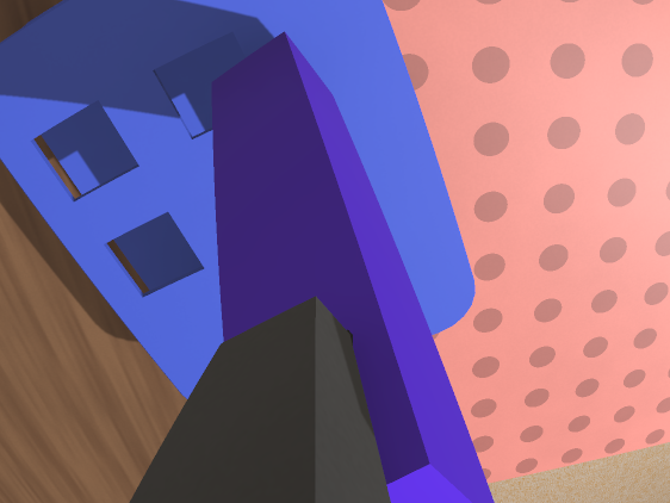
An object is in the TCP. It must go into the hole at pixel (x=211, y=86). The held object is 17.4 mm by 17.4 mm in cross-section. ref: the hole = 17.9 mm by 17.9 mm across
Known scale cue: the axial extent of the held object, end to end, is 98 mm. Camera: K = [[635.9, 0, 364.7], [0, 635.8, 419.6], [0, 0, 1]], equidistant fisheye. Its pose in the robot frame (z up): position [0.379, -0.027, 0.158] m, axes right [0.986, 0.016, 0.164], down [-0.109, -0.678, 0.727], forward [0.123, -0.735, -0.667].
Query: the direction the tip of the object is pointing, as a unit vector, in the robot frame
[-0.04, 0.09, -0.99]
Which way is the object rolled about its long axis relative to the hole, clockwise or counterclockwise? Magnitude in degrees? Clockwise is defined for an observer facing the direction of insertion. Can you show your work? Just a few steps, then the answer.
Across its tip, its midline runs from [237, 112] to [309, 63]
Matched to the hole, that would run from [233, 105] to [313, 70]
So it's rolled about 12° counterclockwise
=> Counterclockwise, 12°
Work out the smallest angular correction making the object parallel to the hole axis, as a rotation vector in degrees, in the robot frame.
[-5, -2, 0]
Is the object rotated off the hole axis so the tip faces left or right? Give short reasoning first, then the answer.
Tip at [273, 87]
50 mm back along its center line: [305, 223]
If it were straight, that would be at [288, 196]
The difference has a component of 18.3 px right
At about 7.42 px/mm, that's 18.3 / 7.42 = 2.5 mm
Its back end leans asin(2.5 / 50) = 3° that way, so its tip points left
=> Left
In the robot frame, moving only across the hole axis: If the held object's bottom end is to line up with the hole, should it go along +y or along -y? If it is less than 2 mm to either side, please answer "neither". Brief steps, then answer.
Move right ≈ -12.5 mm, along [1.00, -0.08, 0.00]
Move farther from the camera ≈ 0.8 mm, along [-0.08, -1.00, 0.00]
y: -12.5 × -0.08 + 0.8 × -1.0 = 0.2 mm
=> neither
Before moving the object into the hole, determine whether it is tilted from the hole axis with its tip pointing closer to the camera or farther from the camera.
Closer
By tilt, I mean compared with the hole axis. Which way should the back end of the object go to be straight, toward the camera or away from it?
Toward the camera, by 5°.
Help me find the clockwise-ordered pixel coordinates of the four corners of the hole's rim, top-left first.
[152, 70], [232, 31], [268, 104], [191, 139]
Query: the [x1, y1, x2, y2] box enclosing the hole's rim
[152, 31, 268, 139]
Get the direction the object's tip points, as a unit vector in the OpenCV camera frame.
[-0.20, -0.78, 0.59]
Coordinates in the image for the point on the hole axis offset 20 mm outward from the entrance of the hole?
[206, 118]
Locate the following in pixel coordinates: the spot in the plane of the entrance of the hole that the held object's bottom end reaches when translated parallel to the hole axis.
[272, 82]
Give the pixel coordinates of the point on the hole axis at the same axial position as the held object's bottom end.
[210, 92]
